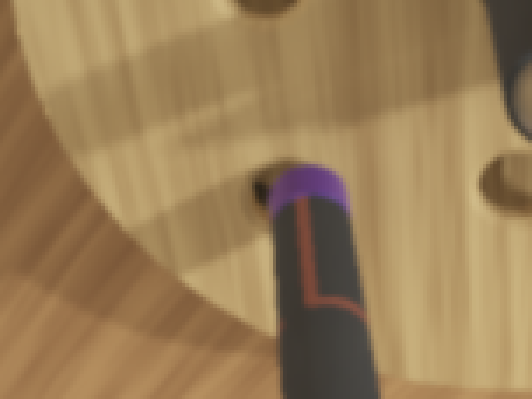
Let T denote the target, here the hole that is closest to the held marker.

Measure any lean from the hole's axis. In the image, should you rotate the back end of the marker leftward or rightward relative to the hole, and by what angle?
Leftward, 9°
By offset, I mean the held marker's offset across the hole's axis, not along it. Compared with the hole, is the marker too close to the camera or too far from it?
Too close
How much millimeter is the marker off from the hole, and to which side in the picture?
3 mm to the right
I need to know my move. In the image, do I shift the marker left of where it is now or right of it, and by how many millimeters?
Left of it, 3 mm
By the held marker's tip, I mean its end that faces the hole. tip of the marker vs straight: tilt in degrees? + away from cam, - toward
-2°
